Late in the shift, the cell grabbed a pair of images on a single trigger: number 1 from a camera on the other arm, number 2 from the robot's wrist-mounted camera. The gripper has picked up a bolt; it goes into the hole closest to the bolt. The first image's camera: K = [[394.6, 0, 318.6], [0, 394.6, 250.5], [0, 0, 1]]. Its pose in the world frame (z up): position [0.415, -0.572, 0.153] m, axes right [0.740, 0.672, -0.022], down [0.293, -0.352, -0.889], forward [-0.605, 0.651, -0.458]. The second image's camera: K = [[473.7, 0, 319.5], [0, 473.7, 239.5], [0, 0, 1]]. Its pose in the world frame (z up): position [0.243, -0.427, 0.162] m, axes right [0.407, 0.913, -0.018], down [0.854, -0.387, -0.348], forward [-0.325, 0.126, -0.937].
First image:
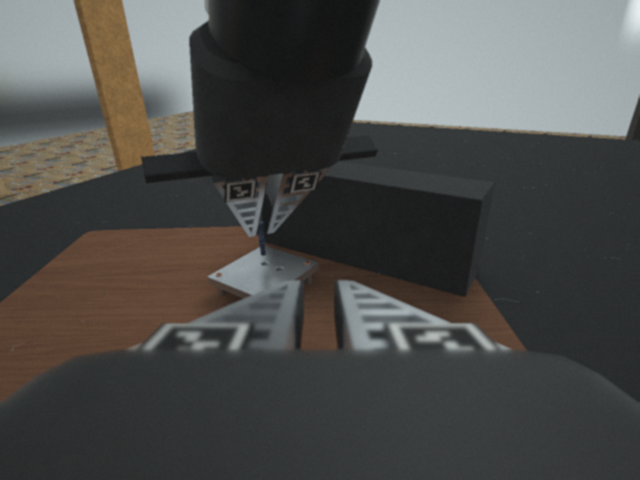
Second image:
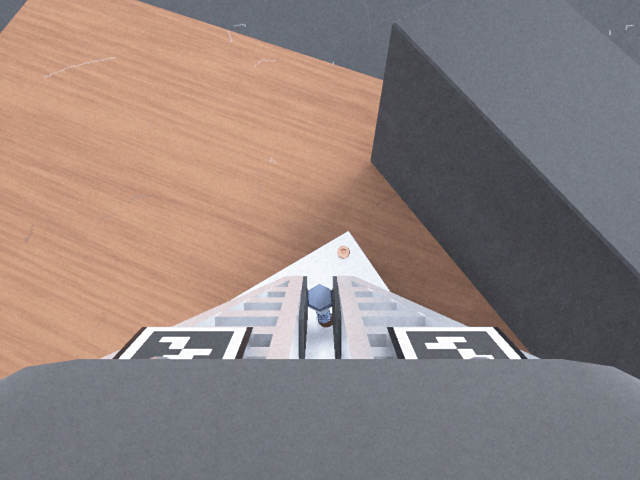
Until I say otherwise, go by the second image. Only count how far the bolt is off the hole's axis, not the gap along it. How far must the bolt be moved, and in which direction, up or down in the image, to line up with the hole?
1 mm up
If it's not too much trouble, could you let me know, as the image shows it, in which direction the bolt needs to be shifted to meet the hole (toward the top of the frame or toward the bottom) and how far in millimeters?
Toward the top of the frame, 1 mm
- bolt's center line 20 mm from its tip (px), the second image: x=320, y=301
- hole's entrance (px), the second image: x=326, y=319
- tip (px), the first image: x=263, y=254
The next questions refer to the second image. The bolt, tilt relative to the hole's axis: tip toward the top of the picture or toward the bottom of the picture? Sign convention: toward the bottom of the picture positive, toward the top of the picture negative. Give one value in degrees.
0
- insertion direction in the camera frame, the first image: [0.02, 0.89, 0.46]
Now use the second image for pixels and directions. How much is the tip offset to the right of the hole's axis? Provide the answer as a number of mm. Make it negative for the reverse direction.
-1
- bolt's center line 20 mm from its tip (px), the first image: x=260, y=228
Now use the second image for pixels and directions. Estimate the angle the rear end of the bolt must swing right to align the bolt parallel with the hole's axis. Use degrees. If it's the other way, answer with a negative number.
+2
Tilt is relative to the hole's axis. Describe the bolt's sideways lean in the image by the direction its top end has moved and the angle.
Left, 2°
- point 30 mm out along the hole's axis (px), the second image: x=325, y=296
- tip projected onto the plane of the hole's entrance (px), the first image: x=264, y=264
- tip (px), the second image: x=324, y=316
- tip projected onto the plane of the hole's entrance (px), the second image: x=324, y=321
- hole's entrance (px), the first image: x=264, y=263
